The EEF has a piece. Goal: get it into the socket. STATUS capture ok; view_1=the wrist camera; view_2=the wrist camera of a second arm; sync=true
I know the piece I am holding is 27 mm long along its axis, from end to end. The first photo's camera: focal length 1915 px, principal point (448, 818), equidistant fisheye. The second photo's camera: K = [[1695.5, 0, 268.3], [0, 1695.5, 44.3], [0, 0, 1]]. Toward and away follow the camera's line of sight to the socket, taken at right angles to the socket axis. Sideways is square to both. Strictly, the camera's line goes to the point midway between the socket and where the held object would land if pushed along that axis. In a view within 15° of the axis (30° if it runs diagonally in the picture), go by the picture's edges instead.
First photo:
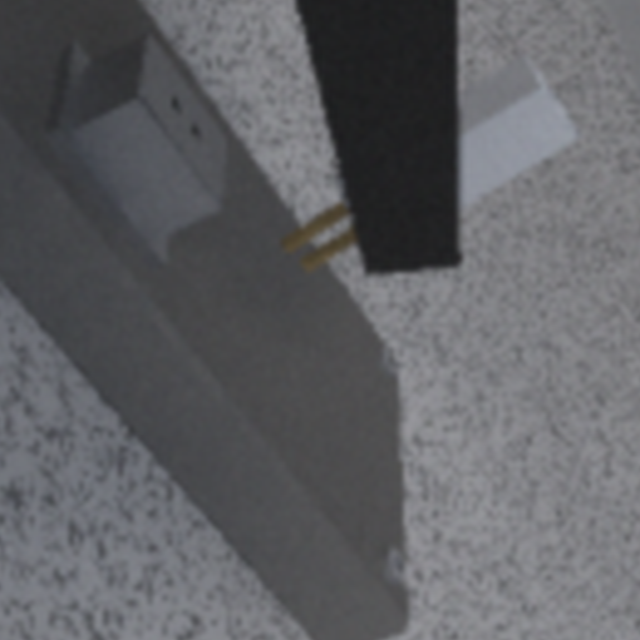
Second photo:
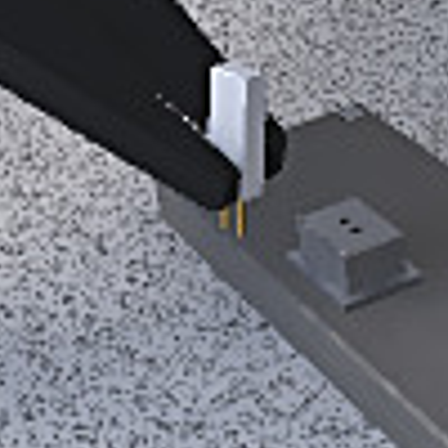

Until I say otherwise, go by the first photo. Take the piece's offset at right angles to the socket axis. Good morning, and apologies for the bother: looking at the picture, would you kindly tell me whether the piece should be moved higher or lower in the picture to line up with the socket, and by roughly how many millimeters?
Higher, by 16.2 mm

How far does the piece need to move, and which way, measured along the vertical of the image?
16.2 mm toward the top

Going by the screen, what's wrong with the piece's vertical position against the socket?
It's low

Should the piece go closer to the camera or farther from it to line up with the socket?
Farther

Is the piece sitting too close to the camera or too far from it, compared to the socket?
Too close

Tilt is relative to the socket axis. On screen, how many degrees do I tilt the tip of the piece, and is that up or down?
8.4°, up

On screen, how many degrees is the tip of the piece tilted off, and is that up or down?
8.4°, down

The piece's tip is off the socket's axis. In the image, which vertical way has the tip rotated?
Down

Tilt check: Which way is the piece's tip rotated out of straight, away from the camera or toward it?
The tip is rotated 6.4° toward the camera.

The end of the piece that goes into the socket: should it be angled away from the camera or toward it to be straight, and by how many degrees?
Away from the camera, 6.4°
